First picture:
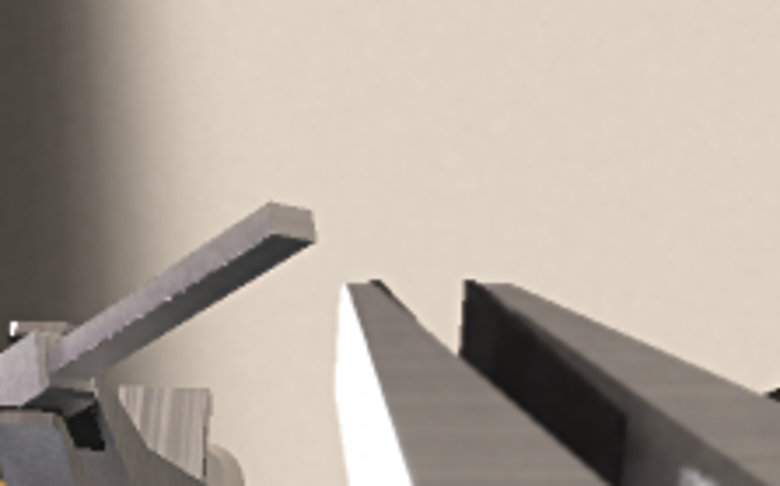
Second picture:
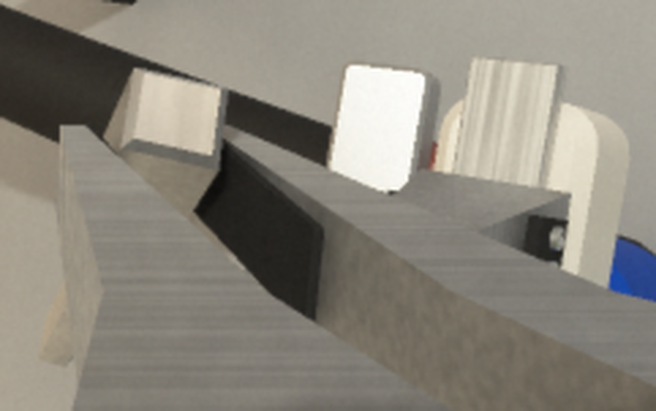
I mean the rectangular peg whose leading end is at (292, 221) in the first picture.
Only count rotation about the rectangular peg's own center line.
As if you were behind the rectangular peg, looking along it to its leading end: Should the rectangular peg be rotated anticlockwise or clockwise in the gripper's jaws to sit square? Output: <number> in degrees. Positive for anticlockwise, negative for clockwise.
15.3
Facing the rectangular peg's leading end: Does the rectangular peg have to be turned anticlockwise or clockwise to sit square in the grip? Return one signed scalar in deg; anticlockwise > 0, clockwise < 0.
-15.3
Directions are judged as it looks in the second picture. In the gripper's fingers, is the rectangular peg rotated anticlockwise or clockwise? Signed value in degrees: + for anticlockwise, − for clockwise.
-15.3
